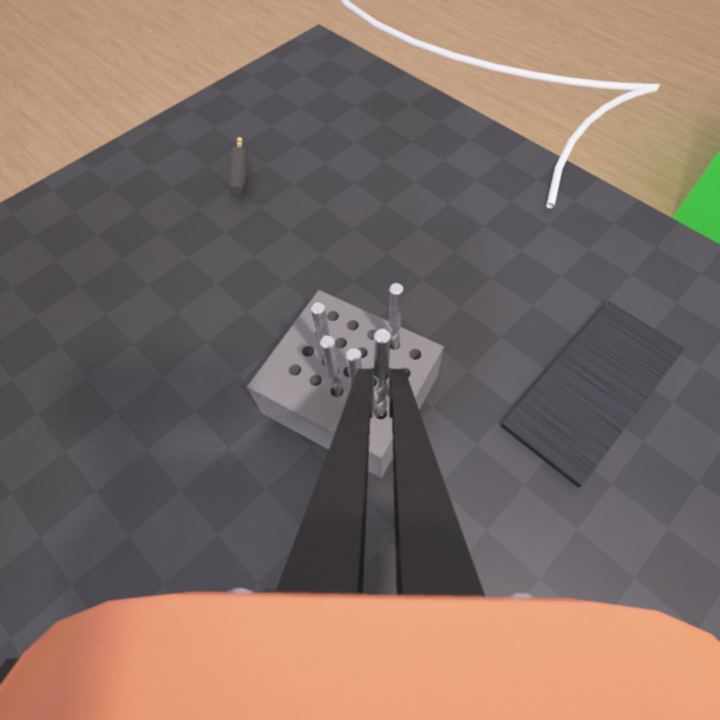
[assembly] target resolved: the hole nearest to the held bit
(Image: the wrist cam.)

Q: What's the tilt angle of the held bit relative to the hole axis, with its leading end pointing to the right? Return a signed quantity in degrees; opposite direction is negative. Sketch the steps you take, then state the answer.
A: Leading end at (380, 410)
50 mm back along its center line: (382, 345)
If it were straight, that would be at (380, 349)
The difference has a component of 2.0 px to the right
At about 3.11 px/mm, that's 2.0 / 3.11 = 0.6 mm
Its top leans asin(0.6 / 50) = 1° that way, so its leading end points to the left
So: -1
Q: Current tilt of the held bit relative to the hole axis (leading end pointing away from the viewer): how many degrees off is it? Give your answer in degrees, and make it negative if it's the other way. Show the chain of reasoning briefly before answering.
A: If it were straight, the held bit would be seen about 23° from end-on
It's seen about 24° from end-on
Its top leans 24 - 23 = 1° away from the viewer, so its leading end points toward the viewer
So: -1
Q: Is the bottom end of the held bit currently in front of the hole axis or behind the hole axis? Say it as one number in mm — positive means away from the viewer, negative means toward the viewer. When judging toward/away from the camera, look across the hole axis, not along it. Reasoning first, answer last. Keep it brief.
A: Leading end at (380, 410), hole at (380, 413)
Gap along the axis ≈ 7.1 mm
Pushed straight in, it lands at (380, 416)
Its miss has a component of 3.4 px toward the viewer
Scale that way ≈ 2.2 px/mm
Offset = 3.4 / 2.2 = 1.5 mm
So: -1.5
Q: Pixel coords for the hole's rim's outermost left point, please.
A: (374, 413)
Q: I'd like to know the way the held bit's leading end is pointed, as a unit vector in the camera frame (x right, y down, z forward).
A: [0.01, 0.50, 0.87]
